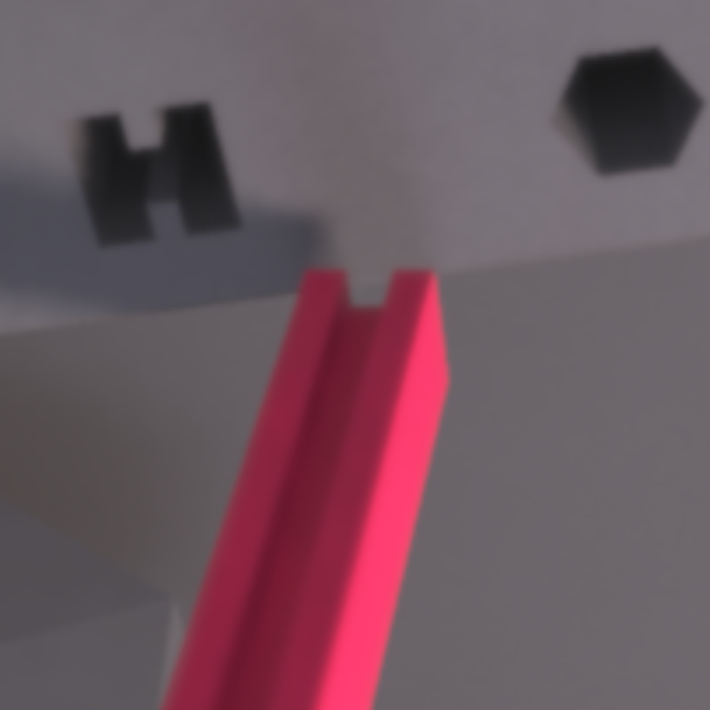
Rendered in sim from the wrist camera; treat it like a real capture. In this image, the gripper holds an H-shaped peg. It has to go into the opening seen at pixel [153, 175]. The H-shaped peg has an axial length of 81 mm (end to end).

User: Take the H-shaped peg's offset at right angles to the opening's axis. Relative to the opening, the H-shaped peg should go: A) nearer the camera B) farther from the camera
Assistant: A
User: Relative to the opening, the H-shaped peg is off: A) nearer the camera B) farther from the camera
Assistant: B
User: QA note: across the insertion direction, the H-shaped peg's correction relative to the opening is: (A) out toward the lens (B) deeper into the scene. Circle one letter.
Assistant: A
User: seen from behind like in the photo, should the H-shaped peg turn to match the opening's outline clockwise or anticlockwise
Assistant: anticlockwise
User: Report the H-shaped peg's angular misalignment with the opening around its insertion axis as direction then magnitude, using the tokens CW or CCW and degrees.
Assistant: CW 4
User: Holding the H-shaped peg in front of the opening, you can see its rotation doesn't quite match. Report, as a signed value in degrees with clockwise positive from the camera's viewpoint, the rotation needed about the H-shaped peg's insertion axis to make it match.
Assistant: -4 degrees
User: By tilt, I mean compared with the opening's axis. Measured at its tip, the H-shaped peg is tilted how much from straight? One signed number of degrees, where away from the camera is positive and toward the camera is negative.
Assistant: +2°
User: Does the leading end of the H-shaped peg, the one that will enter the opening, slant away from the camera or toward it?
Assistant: away
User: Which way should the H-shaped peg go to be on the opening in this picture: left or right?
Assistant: left
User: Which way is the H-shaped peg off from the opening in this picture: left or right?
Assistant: right
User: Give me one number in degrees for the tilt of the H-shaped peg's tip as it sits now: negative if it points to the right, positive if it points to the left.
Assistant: -9°
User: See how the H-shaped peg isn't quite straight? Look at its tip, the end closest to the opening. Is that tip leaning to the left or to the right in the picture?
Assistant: Right
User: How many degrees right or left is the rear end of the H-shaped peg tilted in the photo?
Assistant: 9° left.
